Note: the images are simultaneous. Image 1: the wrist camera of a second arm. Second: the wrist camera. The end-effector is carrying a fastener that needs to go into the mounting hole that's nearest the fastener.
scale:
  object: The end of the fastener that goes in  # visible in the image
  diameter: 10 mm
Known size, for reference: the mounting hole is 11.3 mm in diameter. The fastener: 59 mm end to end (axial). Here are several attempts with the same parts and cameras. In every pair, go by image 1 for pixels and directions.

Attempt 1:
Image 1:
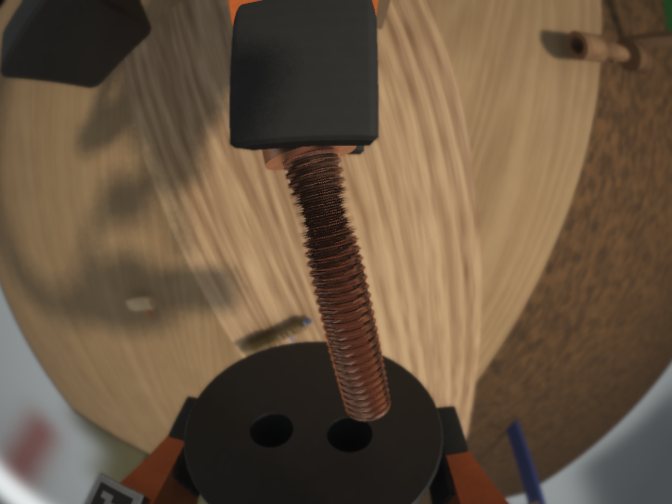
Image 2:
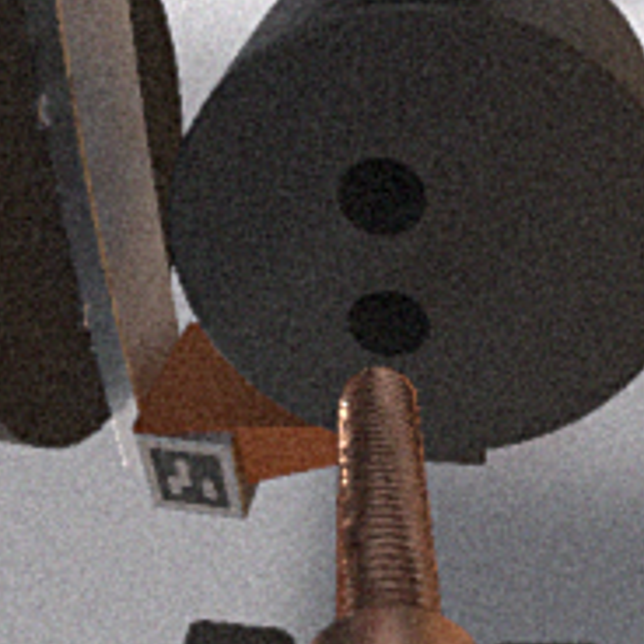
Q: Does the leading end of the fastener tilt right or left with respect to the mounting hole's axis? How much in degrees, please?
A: Right, 13°

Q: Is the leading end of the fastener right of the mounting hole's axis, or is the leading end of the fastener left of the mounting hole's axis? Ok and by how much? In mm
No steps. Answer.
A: Right, 3.9 mm

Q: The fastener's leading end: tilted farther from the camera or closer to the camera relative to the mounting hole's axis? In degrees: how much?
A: Closer, 8°
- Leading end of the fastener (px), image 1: (368, 407)
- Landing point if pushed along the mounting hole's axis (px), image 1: (365, 434)

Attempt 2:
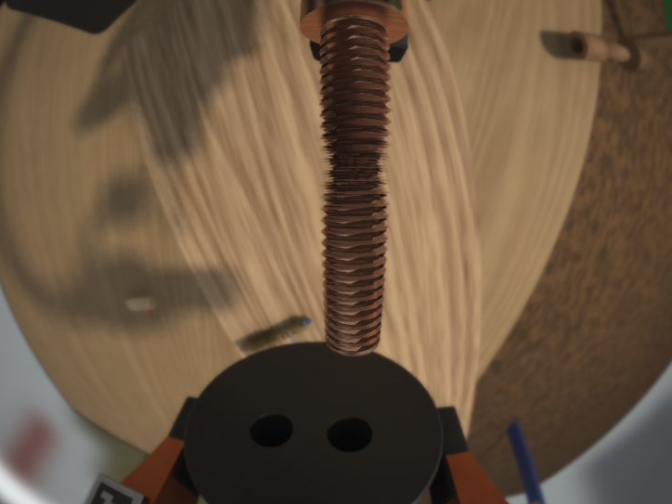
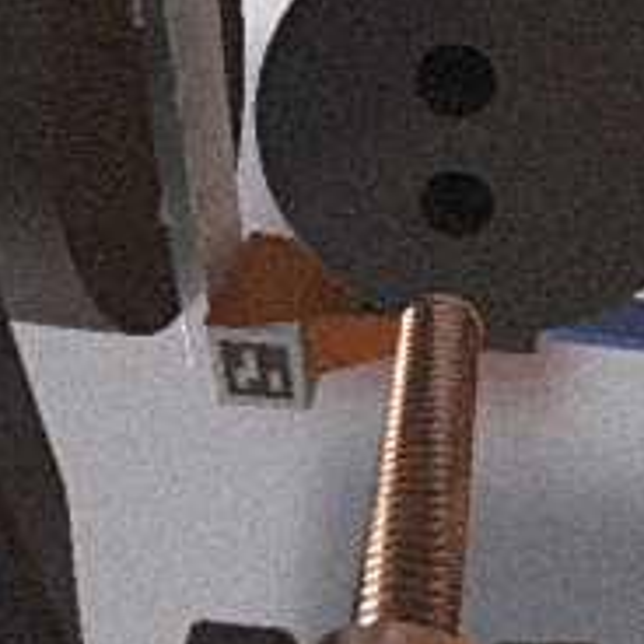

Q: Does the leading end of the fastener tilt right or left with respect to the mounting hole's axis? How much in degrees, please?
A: 0°

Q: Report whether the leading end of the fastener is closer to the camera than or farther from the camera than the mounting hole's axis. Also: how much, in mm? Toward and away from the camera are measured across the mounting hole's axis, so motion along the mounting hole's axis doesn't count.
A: 0.0 mm

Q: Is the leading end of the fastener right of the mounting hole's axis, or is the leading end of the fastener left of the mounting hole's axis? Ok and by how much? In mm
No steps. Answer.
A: 0.0 mm

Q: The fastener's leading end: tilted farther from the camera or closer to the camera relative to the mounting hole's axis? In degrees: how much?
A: 0°
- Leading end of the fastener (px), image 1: (352, 340)
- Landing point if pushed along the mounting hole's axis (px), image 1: (349, 433)

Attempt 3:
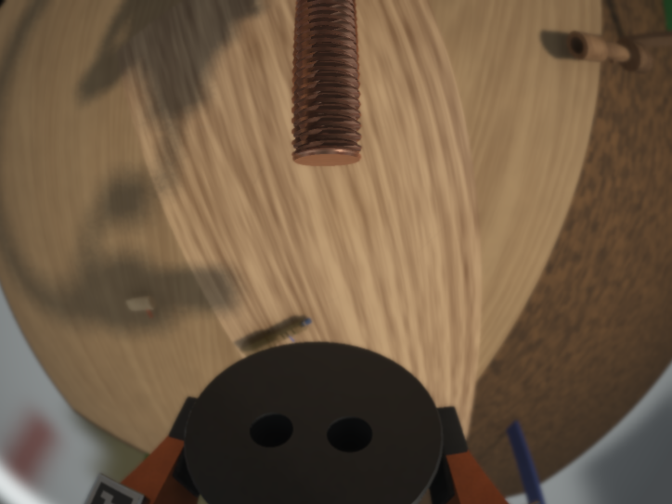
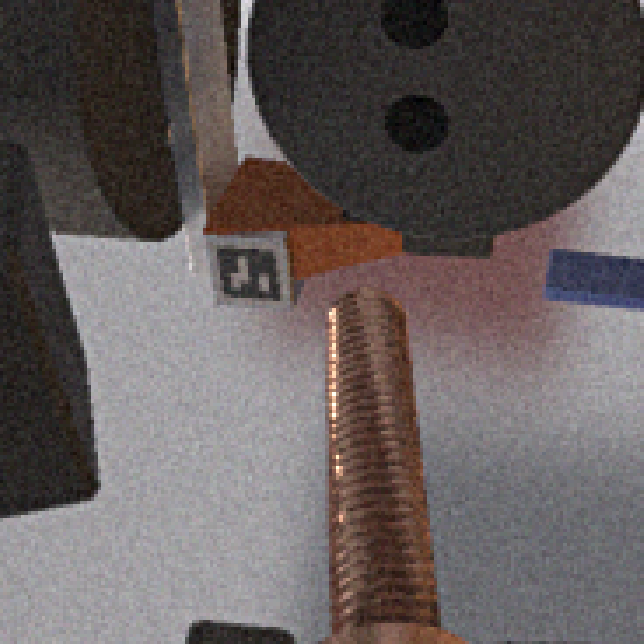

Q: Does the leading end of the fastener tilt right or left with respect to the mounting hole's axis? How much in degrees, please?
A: Right, 1°

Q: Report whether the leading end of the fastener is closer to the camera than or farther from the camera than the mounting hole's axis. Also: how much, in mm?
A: Closer, 0.3 mm

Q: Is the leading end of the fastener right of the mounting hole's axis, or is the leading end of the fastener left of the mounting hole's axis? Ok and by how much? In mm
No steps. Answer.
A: Left, 3.9 mm

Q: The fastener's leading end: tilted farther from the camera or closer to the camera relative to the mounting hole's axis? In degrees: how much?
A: Closer, 9°
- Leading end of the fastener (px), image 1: (327, 160)
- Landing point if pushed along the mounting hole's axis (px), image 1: (333, 434)

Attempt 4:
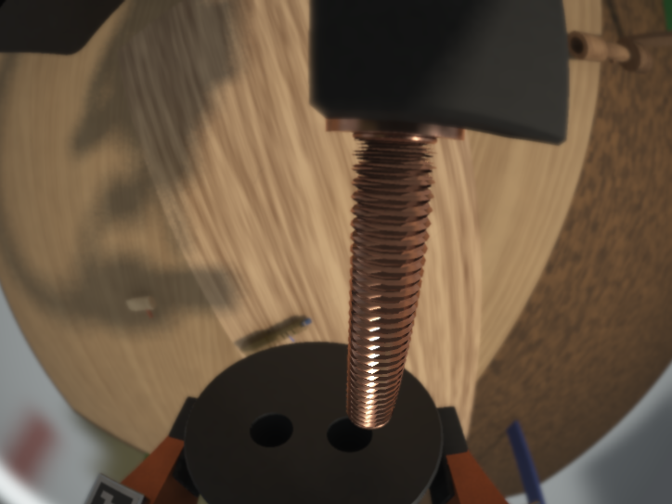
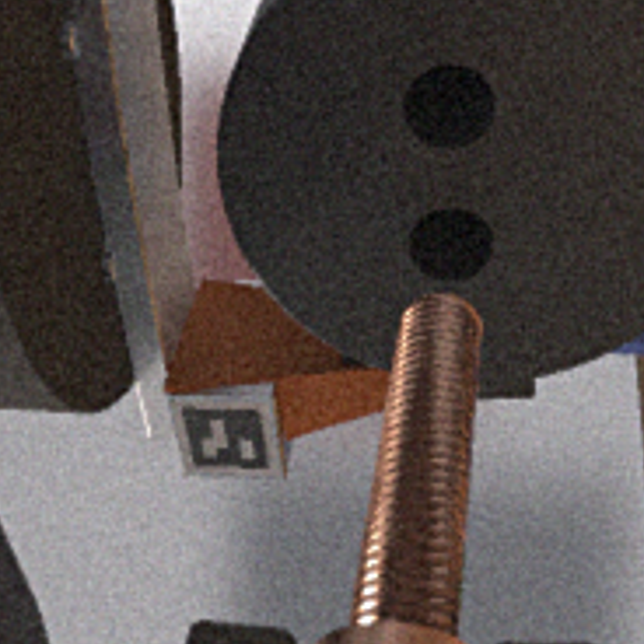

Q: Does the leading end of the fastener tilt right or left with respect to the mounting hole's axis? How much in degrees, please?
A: Left, 1°

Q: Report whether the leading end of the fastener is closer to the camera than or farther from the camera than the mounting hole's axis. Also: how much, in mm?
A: Closer, 1.5 mm

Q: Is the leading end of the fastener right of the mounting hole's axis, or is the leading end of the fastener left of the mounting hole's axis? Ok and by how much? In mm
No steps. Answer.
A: Right, 4.1 mm

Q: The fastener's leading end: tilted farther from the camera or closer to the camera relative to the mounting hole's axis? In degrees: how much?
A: Farther, 7°
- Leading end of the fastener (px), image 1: (369, 410)
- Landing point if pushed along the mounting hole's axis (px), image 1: (366, 439)

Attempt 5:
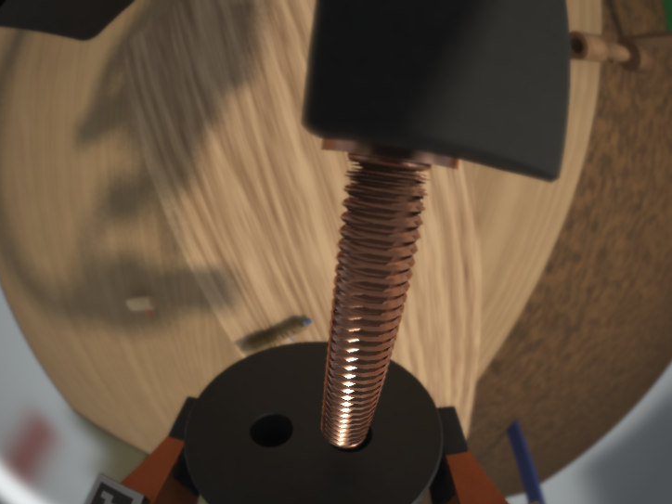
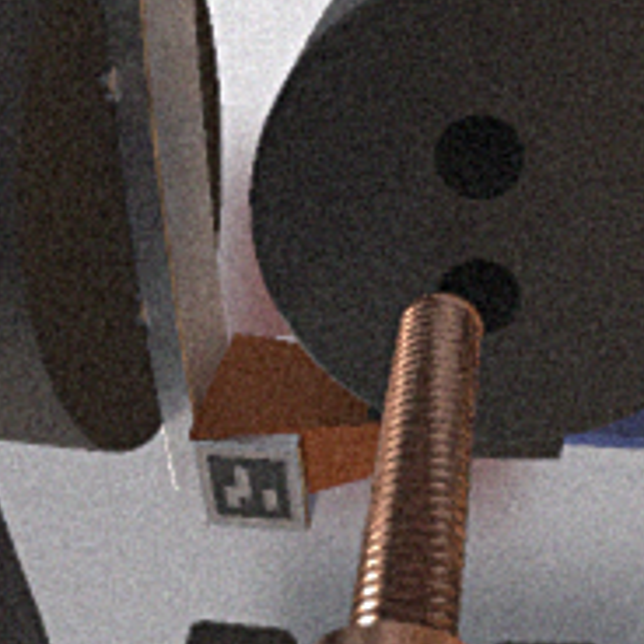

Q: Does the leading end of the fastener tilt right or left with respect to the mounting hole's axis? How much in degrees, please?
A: Left, 6°

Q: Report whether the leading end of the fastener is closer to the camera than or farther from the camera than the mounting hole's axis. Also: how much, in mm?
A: Closer, 4.8 mm

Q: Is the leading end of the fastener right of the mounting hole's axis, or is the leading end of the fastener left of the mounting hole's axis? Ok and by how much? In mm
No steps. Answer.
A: Left, 1.2 mm

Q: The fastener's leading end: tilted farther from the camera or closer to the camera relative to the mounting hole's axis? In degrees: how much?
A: Farther, 3°
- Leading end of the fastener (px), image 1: (344, 429)
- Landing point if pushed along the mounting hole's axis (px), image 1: (343, 449)

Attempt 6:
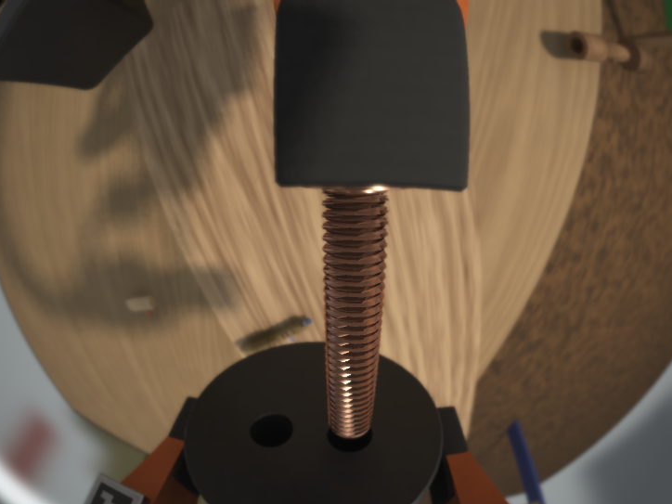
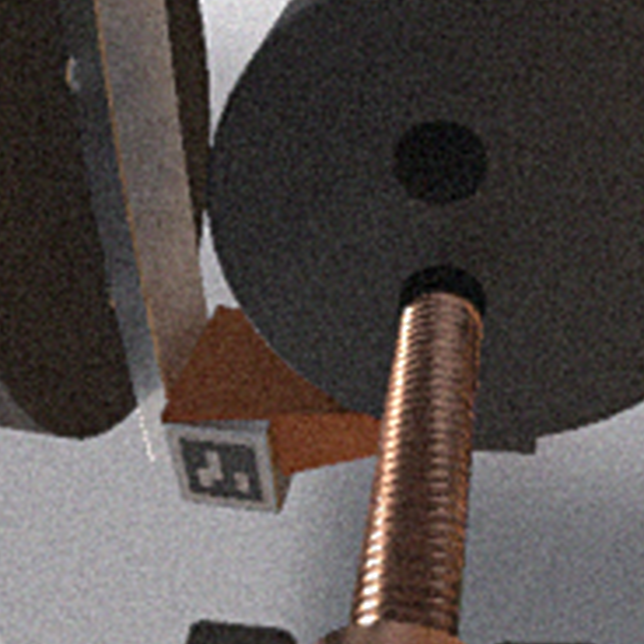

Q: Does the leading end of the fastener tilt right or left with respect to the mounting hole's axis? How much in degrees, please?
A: 0°

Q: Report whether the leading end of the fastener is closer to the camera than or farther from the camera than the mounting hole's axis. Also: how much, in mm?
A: Farther, 0.2 mm

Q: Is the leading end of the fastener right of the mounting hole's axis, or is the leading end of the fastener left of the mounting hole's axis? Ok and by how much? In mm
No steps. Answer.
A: 0.0 mm

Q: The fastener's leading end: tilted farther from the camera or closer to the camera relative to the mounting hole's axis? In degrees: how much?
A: 0°
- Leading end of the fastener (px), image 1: (349, 422)
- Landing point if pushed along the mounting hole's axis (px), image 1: (349, 432)
